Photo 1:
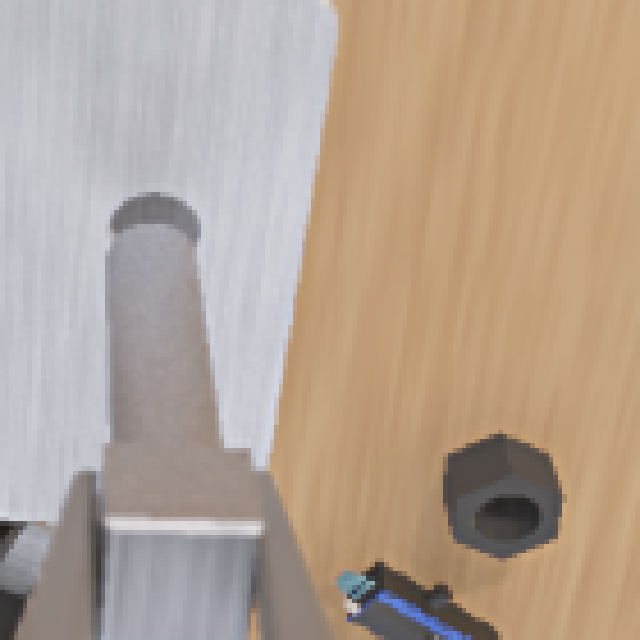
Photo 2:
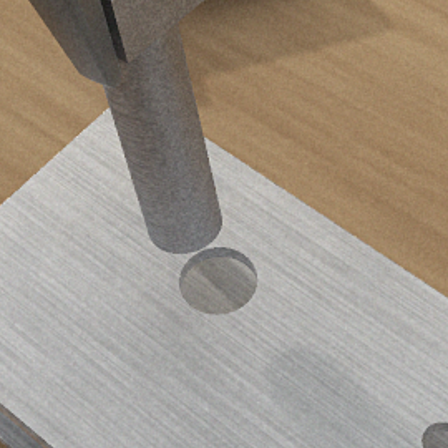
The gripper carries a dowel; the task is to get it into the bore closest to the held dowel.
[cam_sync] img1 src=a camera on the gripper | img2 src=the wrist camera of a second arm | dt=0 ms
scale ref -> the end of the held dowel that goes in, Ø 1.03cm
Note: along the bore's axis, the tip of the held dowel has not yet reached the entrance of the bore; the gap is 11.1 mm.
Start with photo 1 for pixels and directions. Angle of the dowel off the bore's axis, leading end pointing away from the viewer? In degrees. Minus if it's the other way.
8
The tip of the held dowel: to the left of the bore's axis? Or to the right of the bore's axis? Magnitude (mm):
0 mm
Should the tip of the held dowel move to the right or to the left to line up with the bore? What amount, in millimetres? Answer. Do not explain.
0 mm
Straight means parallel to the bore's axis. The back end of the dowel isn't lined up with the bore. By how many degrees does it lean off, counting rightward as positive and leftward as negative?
+3°
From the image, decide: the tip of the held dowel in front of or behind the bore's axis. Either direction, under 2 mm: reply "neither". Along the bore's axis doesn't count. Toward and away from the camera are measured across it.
in front
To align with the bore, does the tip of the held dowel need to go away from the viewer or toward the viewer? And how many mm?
away, 4 mm
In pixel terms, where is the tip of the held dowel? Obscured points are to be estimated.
[151, 263]
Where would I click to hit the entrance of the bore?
[154, 230]
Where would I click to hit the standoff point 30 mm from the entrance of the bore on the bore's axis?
[154, 426]
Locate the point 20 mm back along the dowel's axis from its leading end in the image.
[160, 378]
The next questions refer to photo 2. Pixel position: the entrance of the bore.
[218, 280]
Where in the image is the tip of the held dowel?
[185, 224]
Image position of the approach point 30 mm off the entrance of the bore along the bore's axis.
[201, 154]
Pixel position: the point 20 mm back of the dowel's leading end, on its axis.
[157, 119]
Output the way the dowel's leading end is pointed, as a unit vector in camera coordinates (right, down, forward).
[0.15, 0.60, 0.79]
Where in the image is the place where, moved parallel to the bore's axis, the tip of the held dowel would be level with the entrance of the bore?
[192, 267]
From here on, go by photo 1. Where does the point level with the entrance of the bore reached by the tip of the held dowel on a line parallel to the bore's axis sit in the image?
[151, 201]
